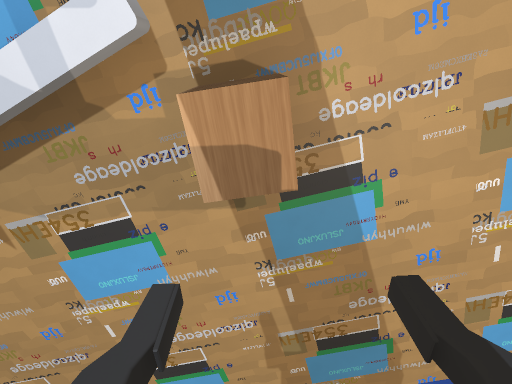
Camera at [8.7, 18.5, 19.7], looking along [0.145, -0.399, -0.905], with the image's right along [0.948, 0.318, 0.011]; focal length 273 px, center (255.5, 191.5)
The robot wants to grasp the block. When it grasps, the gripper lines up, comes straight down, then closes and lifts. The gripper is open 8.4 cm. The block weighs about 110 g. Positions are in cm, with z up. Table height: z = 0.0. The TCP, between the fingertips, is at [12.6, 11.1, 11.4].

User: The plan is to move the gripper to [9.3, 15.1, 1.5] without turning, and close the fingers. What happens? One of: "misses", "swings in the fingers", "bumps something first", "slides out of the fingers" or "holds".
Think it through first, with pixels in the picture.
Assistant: Open fingertips: [181, 123] and [308, 118]
Their height above the table: 1.5 cm
Way in: clear.
The fingers overlap it by 4.0 cm from their tips.
Width at the pads: 5.6 cm
Once gripped, the pads press on it about 5° from head-on.
Weight: about 110 g
Center of mass: [243, 134], 0.6 cm horizontally from the middle of where it's gripped
The pads can hold that.
Answer: holds

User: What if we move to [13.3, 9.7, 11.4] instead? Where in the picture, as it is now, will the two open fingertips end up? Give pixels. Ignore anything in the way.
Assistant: [191, 318] and [387, 312]

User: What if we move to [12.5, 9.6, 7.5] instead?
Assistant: [191, 258] and [342, 253]
